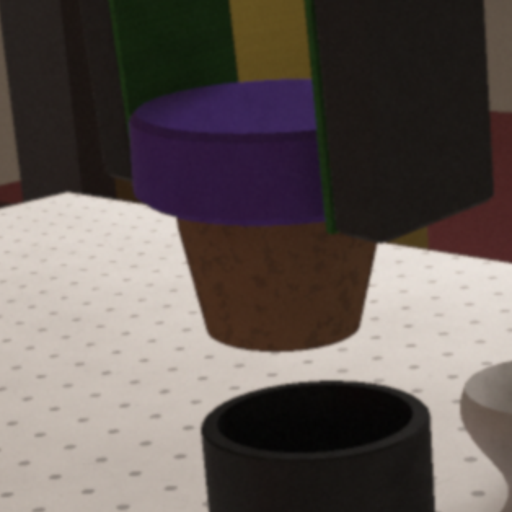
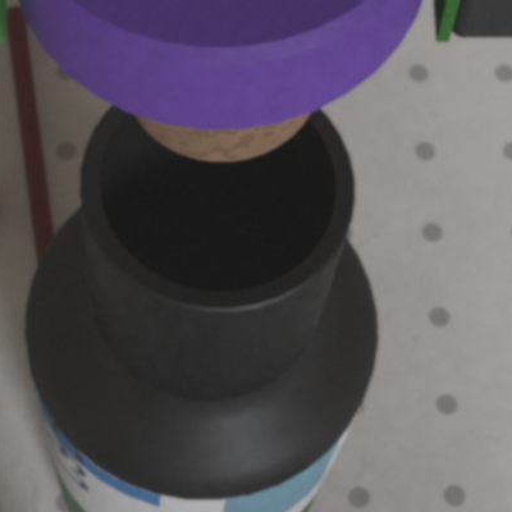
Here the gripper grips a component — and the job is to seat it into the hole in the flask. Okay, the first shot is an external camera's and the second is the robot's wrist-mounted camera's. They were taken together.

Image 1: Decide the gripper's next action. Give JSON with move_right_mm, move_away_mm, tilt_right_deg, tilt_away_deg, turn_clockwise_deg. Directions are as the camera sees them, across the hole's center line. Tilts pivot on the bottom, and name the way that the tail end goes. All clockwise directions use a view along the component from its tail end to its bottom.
{"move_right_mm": 3.4, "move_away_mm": 3.4, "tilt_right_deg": -2, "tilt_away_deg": 3, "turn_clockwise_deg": 0}
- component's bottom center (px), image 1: (282, 325)
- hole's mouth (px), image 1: (314, 416)
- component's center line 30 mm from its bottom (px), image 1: (275, 110)
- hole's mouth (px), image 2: (218, 182)
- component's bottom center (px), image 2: (222, 73)
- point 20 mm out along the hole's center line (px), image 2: (229, 84)
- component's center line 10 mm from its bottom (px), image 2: (221, 14)
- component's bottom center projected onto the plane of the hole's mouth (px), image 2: (214, 146)
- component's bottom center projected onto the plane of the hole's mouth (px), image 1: (290, 426)
